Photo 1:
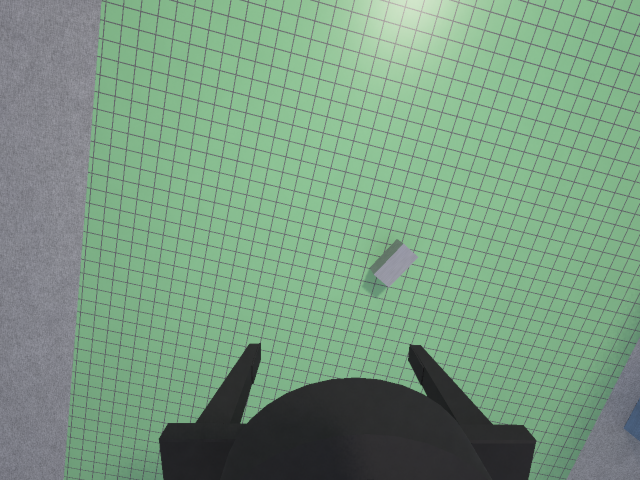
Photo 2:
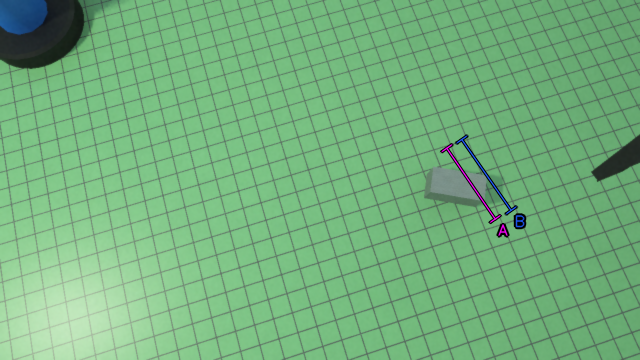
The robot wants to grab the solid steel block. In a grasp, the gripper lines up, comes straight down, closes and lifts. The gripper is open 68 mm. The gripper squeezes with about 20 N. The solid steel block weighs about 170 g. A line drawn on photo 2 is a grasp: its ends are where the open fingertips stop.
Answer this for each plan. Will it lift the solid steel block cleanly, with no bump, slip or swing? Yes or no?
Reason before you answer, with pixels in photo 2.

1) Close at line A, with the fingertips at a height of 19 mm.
Open fingertips: (446, 148) and (495, 219)
Way in: clear.
The fingers overlap it by 5 mm from their tips.
Width at the pads: 29 mm
Once gripped, the pads press on it about 10° from head-on.
Weight: about 170 g
Center of mass: (454, 187), 13 mm horizontally from the middle of where it's gripped
The pads can hold that.
Answer: Yes
